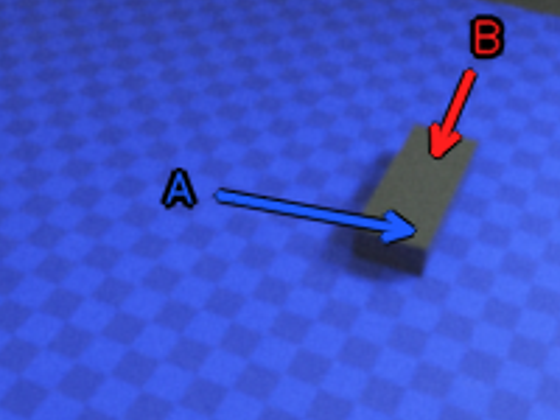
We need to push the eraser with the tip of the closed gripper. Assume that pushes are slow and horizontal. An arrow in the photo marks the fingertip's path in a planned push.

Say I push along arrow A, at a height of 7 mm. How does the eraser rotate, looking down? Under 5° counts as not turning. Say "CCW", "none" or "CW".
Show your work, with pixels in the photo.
The push goes from [219, 195] to [409, 230].
In the photo, it goes mostly right.
The center of mass is at [418, 196].
The push's line passes below the center of mass.
Pushing right, below the center of mass, turns it counterclockwise.
Answer: CCW
